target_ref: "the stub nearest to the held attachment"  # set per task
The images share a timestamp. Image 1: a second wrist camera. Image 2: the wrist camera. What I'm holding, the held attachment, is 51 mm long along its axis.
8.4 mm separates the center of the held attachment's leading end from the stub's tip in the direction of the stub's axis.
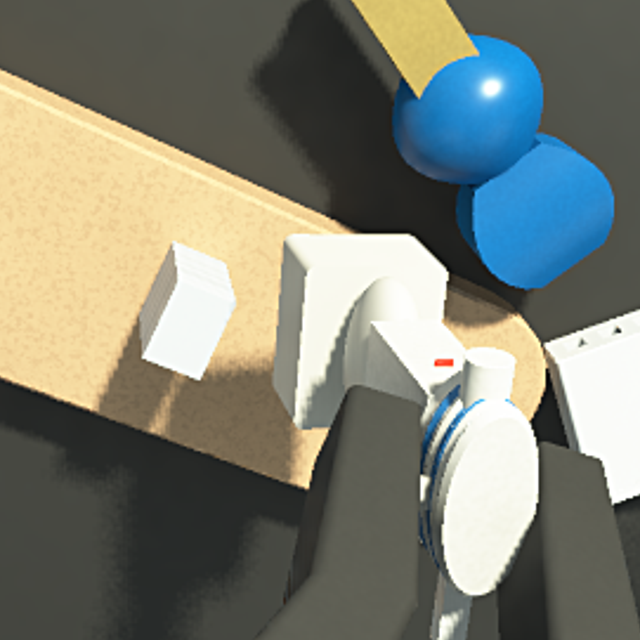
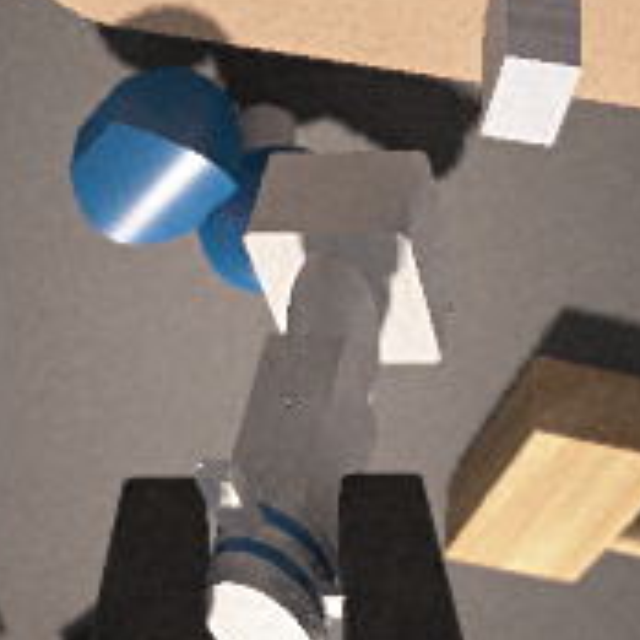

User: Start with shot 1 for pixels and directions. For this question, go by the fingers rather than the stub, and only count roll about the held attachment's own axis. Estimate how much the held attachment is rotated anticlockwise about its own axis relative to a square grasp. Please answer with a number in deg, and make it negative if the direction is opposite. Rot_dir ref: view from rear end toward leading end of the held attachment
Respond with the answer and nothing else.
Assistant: 15

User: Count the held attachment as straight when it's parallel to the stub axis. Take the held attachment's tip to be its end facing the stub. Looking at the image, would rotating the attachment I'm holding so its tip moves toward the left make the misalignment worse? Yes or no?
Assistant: Yes

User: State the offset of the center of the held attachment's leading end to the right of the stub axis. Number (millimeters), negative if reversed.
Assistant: 19.3

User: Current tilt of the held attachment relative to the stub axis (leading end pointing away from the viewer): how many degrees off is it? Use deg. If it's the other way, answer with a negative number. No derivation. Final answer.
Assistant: -5

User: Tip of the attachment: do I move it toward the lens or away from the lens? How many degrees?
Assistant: Away from the lens, 5°

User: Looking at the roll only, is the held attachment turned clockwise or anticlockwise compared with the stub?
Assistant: Anticlockwise
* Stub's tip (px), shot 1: (189, 330)
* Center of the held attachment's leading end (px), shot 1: (344, 313)
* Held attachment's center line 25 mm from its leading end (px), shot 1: (406, 396)
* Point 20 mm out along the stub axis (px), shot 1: (198, 389)
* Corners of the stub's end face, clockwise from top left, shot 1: (178, 280), (236, 303), (199, 380), (142, 358)
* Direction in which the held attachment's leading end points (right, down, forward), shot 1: [-0.36, -0.42, 0.83]
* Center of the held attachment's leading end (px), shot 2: (366, 219)
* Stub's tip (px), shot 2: (529, 102)
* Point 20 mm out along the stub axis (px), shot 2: (529, 250)
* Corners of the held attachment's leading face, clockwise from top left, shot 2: (266, 151), (426, 148), (458, 282), (312, 280)
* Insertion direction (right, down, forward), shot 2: [0.08, -0.85, 0.52]
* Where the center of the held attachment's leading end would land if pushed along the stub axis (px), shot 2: (370, 161)
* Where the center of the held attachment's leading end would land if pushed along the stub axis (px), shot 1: (334, 292)
